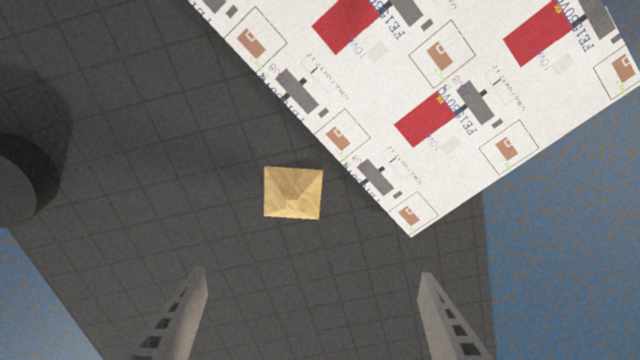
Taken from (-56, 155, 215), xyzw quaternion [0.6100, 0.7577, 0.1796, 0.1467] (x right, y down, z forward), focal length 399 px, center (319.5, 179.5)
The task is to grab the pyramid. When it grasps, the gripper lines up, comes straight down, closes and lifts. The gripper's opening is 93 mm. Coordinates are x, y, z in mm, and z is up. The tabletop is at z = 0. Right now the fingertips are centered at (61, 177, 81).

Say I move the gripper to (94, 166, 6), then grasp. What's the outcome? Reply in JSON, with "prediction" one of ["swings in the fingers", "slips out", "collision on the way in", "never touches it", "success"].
{"prediction": "never touches it"}

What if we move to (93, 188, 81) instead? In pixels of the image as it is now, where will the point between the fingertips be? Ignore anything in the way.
(322, 340)

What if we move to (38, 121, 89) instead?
(180, 228)

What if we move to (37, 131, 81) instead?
(211, 219)

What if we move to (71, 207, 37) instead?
(363, 253)

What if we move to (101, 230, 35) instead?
(388, 298)

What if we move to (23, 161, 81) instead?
(292, 205)

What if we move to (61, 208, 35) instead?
(369, 236)

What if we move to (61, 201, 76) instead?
(365, 285)
